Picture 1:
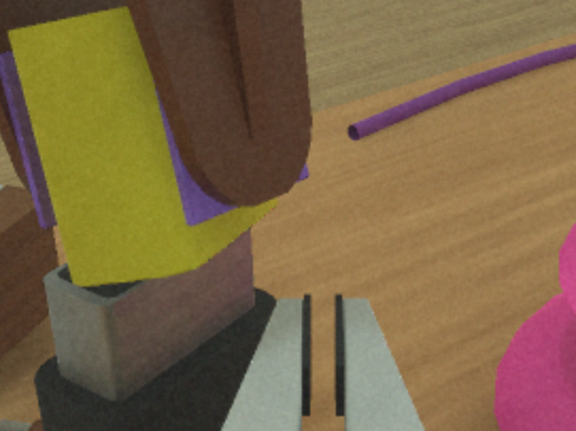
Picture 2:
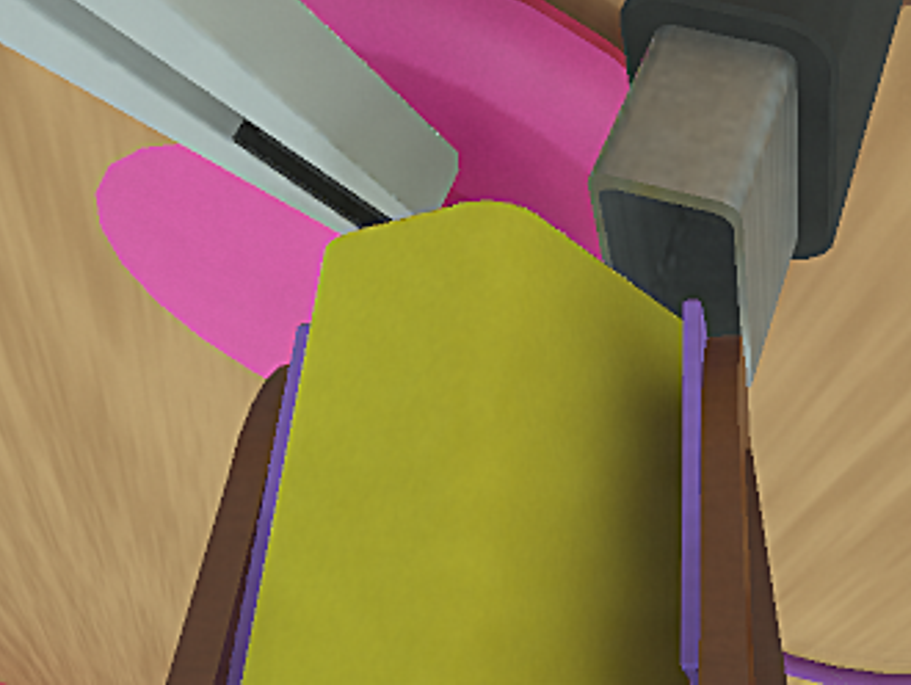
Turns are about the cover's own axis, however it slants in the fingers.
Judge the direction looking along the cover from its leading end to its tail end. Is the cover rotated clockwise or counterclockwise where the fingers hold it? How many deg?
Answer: 22 deg clockwise
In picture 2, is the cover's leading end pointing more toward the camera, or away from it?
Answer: Away
